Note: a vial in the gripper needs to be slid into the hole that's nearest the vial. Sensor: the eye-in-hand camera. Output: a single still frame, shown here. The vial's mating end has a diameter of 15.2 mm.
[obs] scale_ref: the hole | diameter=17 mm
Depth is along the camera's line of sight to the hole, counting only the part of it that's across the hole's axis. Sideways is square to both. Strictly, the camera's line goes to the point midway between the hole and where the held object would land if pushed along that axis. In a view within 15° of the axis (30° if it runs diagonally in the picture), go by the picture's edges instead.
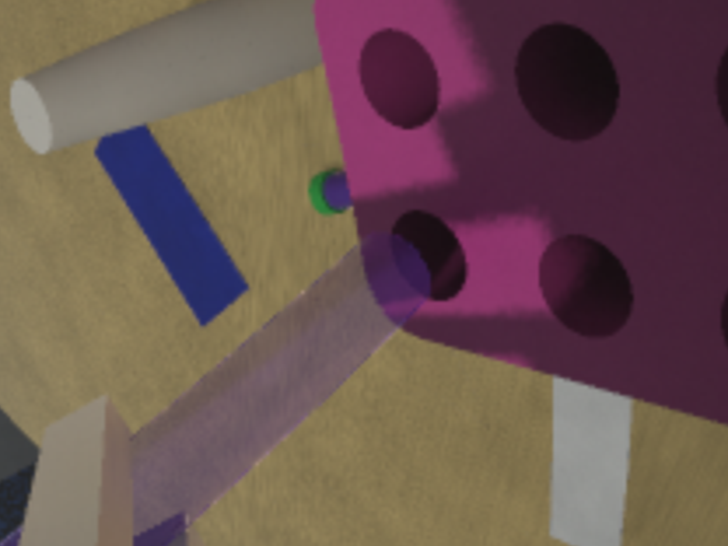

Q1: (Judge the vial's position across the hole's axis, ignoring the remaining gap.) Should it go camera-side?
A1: Yes.
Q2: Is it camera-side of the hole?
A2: No.
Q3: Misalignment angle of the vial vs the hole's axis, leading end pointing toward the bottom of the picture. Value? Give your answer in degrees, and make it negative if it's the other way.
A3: -9
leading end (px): (398, 266)
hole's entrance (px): (427, 256)
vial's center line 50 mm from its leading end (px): (197, 448)
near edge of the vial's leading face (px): (419, 253)
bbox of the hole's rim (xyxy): [390, 210, 466, 301]
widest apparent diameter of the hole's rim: 97 px
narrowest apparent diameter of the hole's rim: 66 px
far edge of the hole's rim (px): (400, 273)
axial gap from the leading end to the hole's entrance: 4.0 mm
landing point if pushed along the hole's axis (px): (412, 257)
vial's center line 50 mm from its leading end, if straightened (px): (172, 402)
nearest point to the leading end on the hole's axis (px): (413, 265)
